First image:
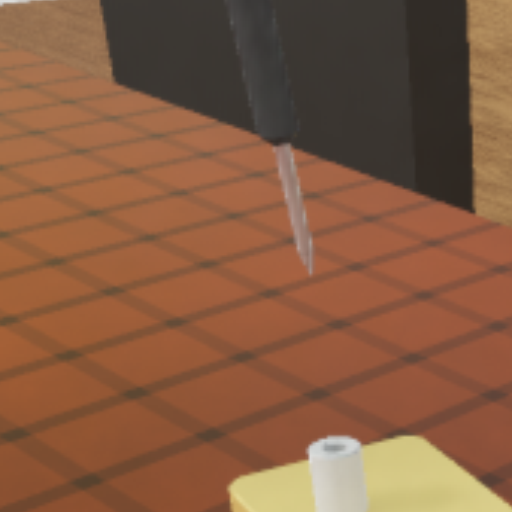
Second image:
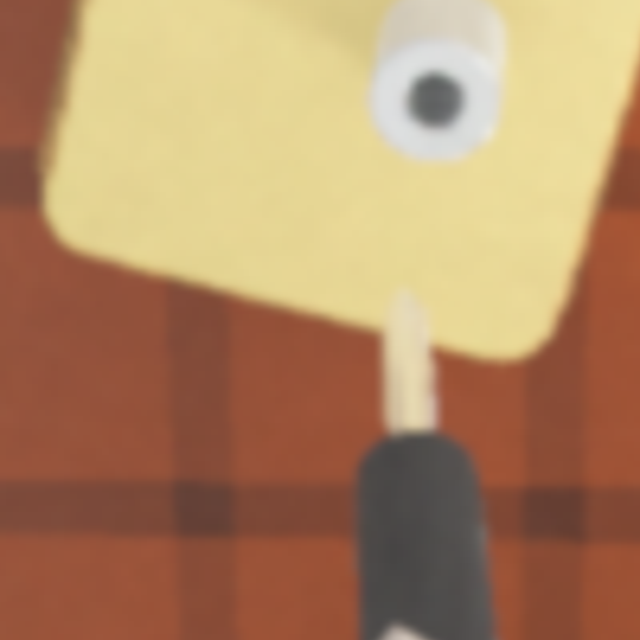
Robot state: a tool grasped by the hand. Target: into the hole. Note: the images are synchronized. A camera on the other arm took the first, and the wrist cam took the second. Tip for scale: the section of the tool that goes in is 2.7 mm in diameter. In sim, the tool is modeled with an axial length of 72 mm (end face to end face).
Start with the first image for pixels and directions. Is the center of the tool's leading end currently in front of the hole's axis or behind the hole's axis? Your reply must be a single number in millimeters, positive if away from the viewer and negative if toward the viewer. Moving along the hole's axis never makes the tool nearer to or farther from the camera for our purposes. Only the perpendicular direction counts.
+0.6

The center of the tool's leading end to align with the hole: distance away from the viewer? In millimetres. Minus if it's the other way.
-0.6

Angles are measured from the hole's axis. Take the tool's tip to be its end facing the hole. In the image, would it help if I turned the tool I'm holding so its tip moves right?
No

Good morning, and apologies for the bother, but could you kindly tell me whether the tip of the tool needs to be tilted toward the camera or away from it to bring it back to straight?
Toward

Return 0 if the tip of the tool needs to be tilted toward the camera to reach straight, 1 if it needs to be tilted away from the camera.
0

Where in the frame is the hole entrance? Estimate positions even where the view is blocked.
(334, 446)

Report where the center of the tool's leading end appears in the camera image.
(311, 274)

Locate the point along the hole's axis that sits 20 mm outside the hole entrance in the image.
(321, 346)

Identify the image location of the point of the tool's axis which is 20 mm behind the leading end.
(285, 162)

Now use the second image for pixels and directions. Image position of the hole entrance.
(434, 101)

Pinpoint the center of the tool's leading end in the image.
(402, 289)

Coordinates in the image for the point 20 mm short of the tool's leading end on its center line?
(413, 439)

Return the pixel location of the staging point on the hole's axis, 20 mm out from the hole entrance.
(419, 202)

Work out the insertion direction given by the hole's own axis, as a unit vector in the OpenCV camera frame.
[0.09, -0.39, 0.92]

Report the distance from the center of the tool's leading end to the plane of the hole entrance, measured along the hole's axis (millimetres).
33.3

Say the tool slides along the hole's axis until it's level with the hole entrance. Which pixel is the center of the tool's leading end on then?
(429, 108)

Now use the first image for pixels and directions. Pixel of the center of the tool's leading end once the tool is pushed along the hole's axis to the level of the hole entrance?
(334, 445)
